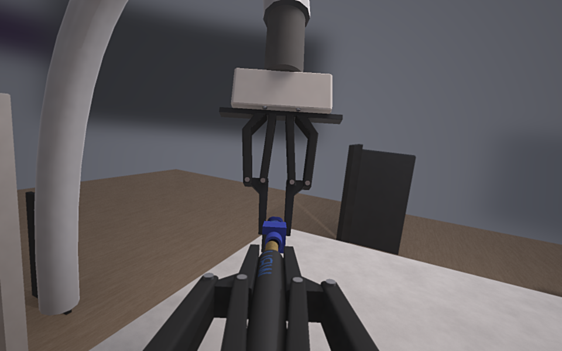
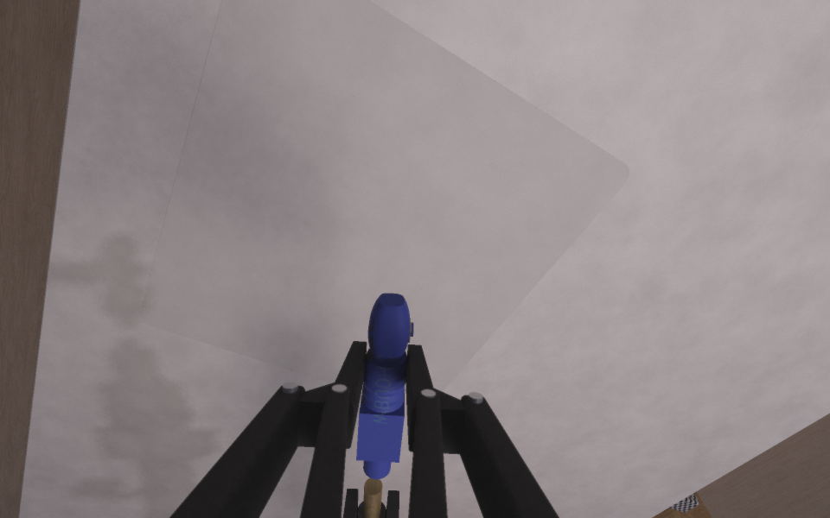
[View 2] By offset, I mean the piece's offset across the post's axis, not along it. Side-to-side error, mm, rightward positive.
1.1 mm

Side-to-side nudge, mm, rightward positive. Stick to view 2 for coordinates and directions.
-1.1 mm

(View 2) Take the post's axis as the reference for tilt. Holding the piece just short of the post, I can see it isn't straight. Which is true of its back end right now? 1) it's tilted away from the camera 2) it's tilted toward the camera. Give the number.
1

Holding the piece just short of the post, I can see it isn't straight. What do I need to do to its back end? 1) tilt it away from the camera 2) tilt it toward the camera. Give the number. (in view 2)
2

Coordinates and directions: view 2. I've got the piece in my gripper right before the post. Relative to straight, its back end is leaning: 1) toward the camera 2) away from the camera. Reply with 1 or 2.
2

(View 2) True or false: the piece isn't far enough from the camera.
False

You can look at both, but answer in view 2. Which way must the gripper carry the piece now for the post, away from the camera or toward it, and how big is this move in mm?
Toward the camera, 2.4 mm.
